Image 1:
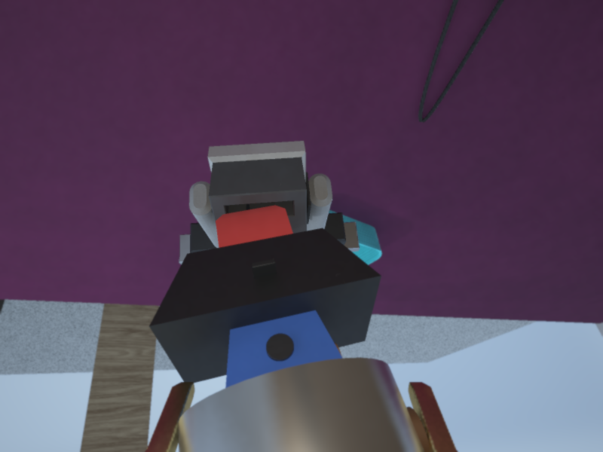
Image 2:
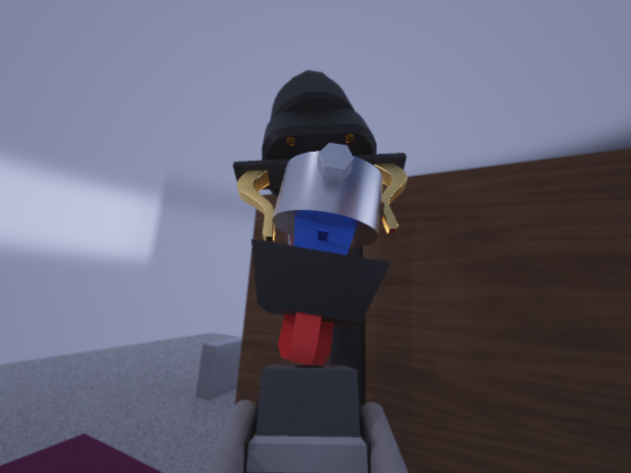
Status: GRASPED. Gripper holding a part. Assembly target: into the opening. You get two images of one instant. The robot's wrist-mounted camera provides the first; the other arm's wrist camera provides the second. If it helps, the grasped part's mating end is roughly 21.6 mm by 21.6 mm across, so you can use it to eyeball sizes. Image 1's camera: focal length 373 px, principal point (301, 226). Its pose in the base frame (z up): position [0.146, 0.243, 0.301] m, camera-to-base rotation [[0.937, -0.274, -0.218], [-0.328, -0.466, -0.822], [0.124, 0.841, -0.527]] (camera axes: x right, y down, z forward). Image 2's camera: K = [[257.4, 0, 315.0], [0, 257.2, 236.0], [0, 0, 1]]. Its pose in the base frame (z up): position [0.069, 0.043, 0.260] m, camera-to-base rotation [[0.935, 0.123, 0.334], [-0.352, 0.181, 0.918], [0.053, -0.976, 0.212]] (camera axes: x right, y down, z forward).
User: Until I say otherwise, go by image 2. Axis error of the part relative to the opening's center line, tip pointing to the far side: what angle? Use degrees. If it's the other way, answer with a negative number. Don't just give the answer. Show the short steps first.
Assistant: If it were straight, the part would be seen about 88° from end-on
It's seen about 87° from end-on
Its tail end leans 88 - 87 = 1° to the near side, so its tip points to the far side
Answer: 1
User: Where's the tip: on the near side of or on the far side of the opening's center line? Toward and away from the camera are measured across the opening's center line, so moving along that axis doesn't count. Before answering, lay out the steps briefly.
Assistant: Image 2: tip at (301, 362), opening at (309, 366)
Image 1: tip at (252, 227), opening at (262, 227)
Let g be the gap along the axis, d the offset away from image 2's camera, and s the offset to the right in image 2
s ≈ -3.2 mm
In image 2 it looks 1.4 mm out along the axis: 1.0 g + 0.04 d = 1.4
In image 1 it looks 0.0 mm out along the axis: 0.72 g - 0.7 d - 0.06 s = 0.0
Solving: g = 1.3 mm, d = 1.6 mm
Answer: Far side
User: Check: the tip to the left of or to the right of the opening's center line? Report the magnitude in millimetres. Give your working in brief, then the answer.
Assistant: Tip at (301, 362), opening at (309, 366)
Gap along the axis ≈ 1.4 mm
Pushed straight in, it lands at (301, 366)
Its miss has a component of 8.5 px left
Scale that way ≈ 2.63 px/mm
Offset = 8.5 / 2.63 = 3.2 mm
Answer: 3.2 mm left
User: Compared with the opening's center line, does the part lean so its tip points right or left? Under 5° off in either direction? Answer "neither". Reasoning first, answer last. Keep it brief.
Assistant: Tip at (301, 362)
50 mm back along its center line: (322, 243)
If it were straight, that would be at (305, 242)
The difference has a component of 16.4 px right
At about 2.16 px/mm, that's 16.4 / 2.16 = 7.6 mm
Its tail end leans asin(7.6 / 50) = 9° that way, so its tip points left
Answer: Left
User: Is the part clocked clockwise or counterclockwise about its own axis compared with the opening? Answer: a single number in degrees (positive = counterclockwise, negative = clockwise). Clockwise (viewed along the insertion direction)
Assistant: 0
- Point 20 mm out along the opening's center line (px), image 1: (263, 274)
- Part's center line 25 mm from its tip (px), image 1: (265, 288)
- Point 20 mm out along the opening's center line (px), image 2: (311, 311)
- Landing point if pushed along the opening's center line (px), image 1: (252, 224)
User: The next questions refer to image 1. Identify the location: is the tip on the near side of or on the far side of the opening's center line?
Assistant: Near side
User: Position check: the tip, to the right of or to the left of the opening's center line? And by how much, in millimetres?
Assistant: 3.4 mm left
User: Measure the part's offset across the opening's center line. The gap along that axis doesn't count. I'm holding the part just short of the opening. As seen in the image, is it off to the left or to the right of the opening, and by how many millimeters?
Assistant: To the left, 3.4 mm
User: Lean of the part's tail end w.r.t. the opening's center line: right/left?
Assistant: Right
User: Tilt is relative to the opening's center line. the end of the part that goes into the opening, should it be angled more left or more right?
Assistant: right
